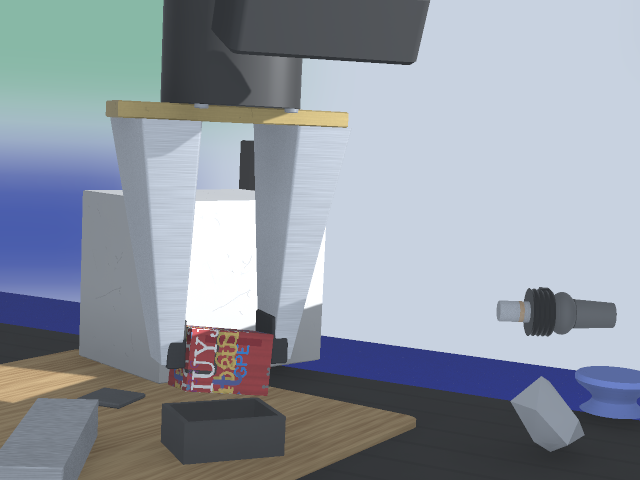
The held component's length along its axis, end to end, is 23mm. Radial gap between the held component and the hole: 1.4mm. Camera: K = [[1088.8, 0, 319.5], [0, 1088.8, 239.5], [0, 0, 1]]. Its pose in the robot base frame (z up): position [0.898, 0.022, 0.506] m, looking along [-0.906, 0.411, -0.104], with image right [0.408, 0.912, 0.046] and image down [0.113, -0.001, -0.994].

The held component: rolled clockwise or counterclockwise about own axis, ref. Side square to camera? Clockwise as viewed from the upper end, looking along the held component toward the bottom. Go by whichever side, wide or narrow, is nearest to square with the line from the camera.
Counterclockwise
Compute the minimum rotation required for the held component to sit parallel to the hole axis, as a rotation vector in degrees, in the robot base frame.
[6, 7, 0]
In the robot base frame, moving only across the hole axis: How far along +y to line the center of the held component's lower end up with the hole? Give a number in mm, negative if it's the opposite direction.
2.3
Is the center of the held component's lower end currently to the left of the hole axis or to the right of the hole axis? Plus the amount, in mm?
Left, 2.5 mm
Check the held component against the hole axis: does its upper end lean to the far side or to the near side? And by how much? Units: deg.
Far side, 9°
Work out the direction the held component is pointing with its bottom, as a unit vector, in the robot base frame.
[0.12, -0.11, -0.99]
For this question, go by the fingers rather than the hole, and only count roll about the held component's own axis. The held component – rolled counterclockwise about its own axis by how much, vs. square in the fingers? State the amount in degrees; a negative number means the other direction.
0
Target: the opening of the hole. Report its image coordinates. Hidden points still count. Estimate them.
(223, 409)
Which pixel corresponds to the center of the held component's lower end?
(217, 390)
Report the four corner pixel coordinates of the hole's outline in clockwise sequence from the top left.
(169, 404), (254, 398), (278, 415), (188, 421)
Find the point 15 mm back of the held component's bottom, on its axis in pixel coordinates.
(221, 350)
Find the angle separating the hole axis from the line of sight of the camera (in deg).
75°
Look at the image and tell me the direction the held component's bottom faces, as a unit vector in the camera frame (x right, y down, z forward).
[-0.10, 0.99, -0.05]
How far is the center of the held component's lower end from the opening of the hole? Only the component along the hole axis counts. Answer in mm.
7.5 mm
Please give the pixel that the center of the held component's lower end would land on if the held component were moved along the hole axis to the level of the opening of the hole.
(216, 409)
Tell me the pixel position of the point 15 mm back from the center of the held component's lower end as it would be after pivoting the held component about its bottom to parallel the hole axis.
(218, 351)
